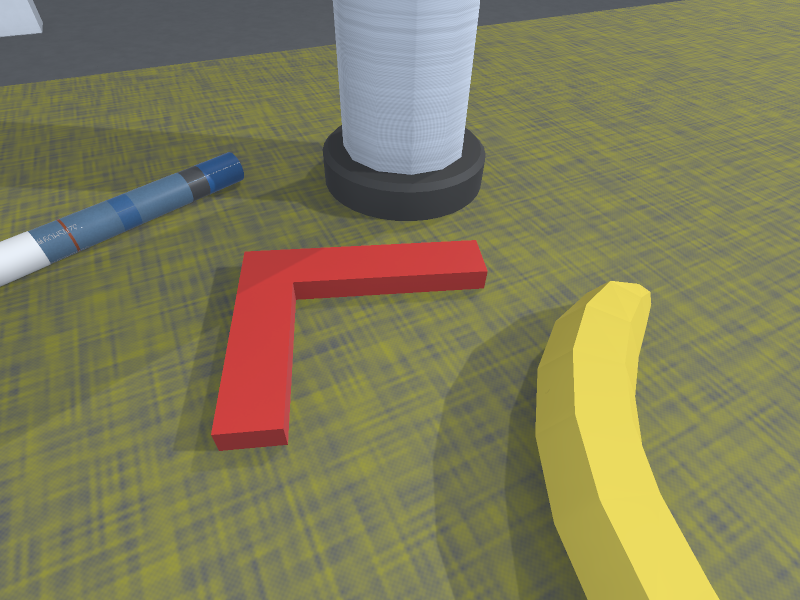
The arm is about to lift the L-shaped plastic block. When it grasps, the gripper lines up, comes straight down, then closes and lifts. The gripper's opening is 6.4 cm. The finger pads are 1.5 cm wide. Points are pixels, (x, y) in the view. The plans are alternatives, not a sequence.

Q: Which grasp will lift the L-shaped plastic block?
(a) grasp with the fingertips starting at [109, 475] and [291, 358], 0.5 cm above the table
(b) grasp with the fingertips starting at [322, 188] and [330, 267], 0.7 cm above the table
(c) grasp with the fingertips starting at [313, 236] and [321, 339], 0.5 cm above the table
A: (c)

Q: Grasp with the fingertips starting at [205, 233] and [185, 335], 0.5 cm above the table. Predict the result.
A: The fingers miss it, and close on air.

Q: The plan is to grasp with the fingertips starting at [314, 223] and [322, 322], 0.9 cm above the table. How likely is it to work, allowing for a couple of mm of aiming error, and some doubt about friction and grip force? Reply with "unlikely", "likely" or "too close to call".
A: too close to call
